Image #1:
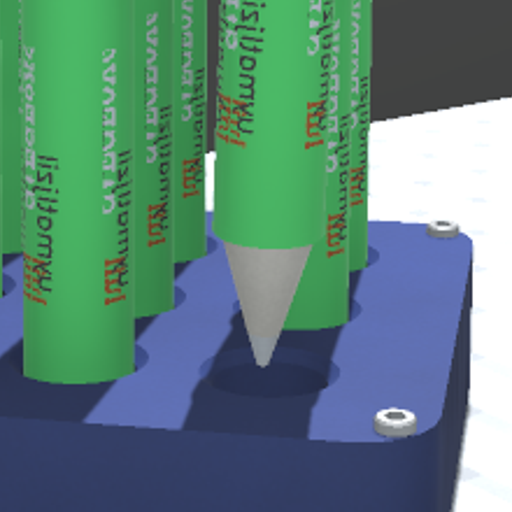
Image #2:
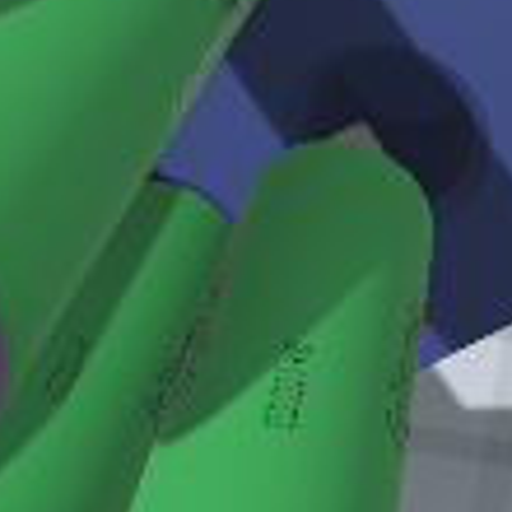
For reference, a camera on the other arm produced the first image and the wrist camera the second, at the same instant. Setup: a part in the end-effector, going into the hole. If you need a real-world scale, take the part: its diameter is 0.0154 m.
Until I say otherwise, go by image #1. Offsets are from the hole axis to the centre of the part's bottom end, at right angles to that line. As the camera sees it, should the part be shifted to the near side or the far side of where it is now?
the near side

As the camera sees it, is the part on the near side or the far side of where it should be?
the far side

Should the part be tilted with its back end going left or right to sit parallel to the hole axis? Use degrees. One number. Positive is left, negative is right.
+2

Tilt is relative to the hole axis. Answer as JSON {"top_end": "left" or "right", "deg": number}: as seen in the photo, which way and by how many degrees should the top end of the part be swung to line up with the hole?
{"top_end": "left", "deg": 2}

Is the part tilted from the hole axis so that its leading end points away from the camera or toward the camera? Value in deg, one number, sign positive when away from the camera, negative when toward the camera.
+2

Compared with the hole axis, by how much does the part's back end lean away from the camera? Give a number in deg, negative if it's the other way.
-2

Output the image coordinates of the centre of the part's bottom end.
[262, 363]

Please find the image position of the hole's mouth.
[269, 371]

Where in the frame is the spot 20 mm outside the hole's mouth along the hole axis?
[271, 229]

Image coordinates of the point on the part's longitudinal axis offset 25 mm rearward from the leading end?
[269, 189]

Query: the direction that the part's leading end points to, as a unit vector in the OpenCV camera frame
[-0.04, 0.98, 0.17]

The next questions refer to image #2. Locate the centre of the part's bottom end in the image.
[360, 130]

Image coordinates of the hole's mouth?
[385, 140]

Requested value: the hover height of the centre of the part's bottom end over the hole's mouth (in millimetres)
0.2 mm

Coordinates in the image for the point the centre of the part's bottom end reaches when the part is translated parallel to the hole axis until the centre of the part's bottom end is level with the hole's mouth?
[360, 129]

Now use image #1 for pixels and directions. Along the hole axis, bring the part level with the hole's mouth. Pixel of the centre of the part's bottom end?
[262, 365]
